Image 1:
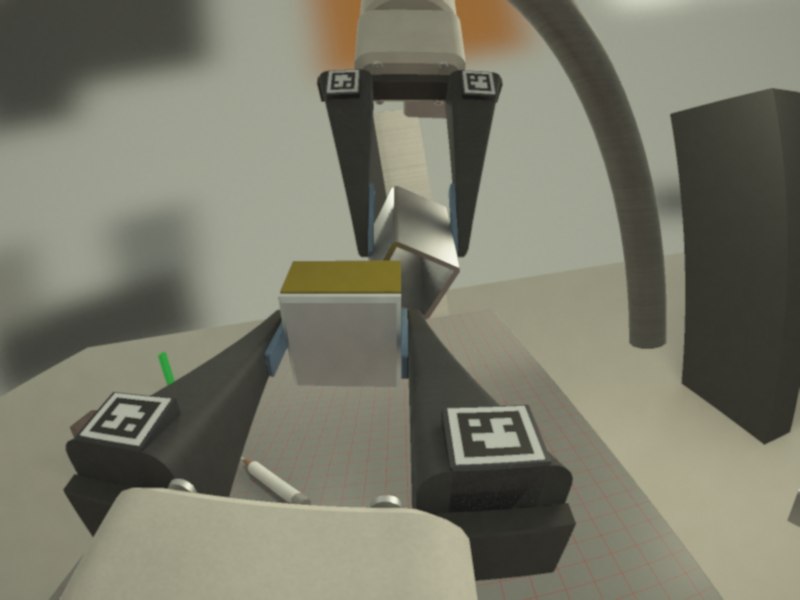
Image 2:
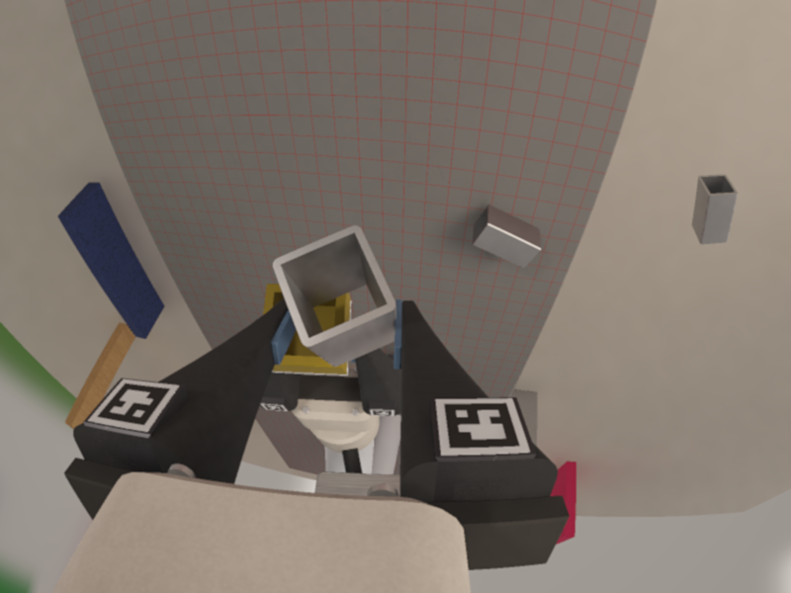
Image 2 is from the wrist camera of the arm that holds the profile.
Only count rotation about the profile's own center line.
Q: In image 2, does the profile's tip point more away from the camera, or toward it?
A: Away
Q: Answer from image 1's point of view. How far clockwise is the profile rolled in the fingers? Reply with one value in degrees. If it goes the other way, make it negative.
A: 25
